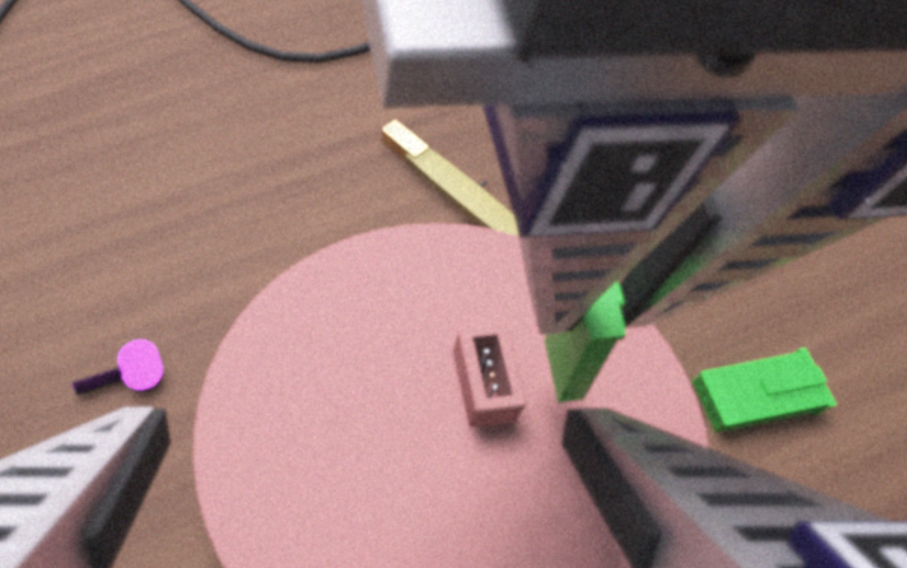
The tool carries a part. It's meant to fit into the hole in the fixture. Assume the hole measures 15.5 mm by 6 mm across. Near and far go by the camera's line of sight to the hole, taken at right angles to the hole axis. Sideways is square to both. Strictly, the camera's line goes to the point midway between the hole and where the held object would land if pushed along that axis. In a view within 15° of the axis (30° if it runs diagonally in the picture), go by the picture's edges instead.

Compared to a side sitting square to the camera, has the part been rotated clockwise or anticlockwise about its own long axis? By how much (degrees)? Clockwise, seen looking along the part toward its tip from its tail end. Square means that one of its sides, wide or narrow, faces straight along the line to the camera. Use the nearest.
33 degrees anticlockwise

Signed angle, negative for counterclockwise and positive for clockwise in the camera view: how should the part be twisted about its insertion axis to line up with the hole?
-3°

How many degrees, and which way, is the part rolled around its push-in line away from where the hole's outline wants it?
3° clockwise.

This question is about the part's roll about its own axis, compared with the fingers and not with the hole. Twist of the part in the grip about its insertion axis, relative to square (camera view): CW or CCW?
CW

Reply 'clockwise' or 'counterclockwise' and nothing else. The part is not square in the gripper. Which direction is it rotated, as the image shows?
clockwise

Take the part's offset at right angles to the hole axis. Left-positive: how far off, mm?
-13.7 mm

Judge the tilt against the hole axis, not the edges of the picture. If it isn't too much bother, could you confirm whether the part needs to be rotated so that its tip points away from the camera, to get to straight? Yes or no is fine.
No

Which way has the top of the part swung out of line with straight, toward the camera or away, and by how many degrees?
Toward the camera, 4°

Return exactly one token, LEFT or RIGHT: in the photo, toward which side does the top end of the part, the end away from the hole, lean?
LEFT

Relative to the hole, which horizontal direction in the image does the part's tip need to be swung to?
Left
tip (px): (563, 370)
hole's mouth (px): (492, 365)
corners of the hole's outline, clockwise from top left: (471, 336), (497, 333), (513, 395), (486, 398)
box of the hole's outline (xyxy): [471, 333, 513, 398]
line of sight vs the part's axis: 29 degrees
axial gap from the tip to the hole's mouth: 3.3 mm
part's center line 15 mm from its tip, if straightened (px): (587, 334)
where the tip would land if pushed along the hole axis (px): (558, 377)
